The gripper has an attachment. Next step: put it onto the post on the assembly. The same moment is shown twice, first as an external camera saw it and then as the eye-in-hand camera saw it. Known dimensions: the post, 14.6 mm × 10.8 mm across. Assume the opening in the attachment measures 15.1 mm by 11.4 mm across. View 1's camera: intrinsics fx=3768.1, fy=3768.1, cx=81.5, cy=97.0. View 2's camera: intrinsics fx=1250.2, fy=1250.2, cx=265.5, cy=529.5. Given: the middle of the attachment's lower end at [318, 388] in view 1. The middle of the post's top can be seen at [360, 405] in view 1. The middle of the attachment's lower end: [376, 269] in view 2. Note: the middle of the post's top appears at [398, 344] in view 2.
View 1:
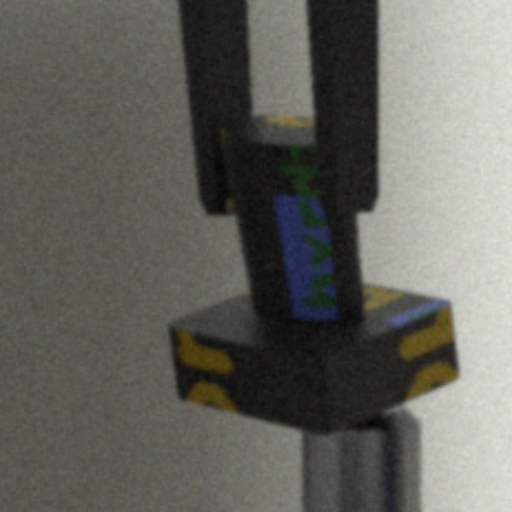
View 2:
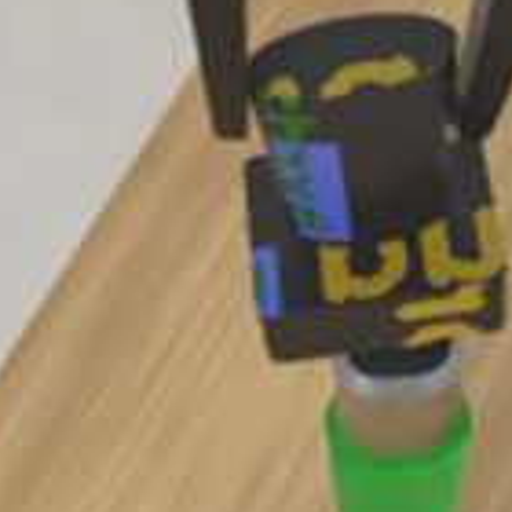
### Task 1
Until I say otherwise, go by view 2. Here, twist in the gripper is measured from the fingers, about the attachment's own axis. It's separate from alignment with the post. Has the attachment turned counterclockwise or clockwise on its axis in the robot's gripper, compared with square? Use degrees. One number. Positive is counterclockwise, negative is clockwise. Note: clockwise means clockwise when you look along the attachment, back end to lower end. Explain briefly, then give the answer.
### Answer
Across its lower end, its midline runs from [261, 287] to [492, 251]
Square in the fingers, that would run from [261, 280] to [493, 257]
So it's rolled about 4° counterclockwise
So: 4
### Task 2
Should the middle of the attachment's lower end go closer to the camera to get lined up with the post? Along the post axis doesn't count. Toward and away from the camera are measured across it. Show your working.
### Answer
View 2: lower end at [376, 269], post at [398, 344]
View 1: lower end at [318, 388], post at [360, 405]
Let g be the gap along the axis, d the offset away from view 2's camera, and s the offset to the right in view 2
s ≈ -2.3 mm
In view 2 it looks 7.8 mm out along the axis: 0.42 g + 0.91 d + 0.02 s = 7.8
In view 1 it looks 1.8 mm out along the axis: 0.98 g - 0.1 d + 0.14 s = 1.8
Solving: g = 2.9 mm, d = 7.3 mm
So: yes
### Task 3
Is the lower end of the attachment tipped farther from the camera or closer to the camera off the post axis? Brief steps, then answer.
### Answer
If it were straight, the attachment would be seen about 28° from end-on
It's seen about 38° from end-on
Its back end leans 38 - 28 = 10° farther from the camera, so its lower end points closer to the camera
So: closer
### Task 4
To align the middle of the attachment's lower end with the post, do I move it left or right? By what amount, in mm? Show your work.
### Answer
Lower end at [376, 269], post at [398, 344]
Gap along the axis ≈ 3.0 mm
Pushed straight on, it lands at [376, 282]
Its miss has a component of 21.8 px left
Scale that way ≈ 9.37 px/mm
Offset = 21.8 / 9.37 = 2.3 mm
So: right, 2.3 mm
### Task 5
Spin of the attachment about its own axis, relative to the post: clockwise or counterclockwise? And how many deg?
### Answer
counterclockwise, 1 deg
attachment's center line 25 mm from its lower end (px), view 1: [289, 167]
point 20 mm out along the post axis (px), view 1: [357, 224]
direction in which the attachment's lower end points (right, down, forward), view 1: [0.14, 0.96, 0.24]
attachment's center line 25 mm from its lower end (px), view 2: [353, 91]
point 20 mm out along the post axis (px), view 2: [399, 252]
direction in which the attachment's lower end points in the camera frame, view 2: [0.16, 0.44, 0.88]
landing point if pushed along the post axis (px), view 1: [318, 416]
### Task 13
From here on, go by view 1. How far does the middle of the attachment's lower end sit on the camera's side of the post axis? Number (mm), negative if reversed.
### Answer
6.2
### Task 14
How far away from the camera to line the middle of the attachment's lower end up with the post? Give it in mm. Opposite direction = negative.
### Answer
6.2
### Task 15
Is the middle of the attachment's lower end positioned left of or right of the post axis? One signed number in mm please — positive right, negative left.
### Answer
-4.6
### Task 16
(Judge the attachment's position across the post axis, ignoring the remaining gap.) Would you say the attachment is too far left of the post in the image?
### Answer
Yes
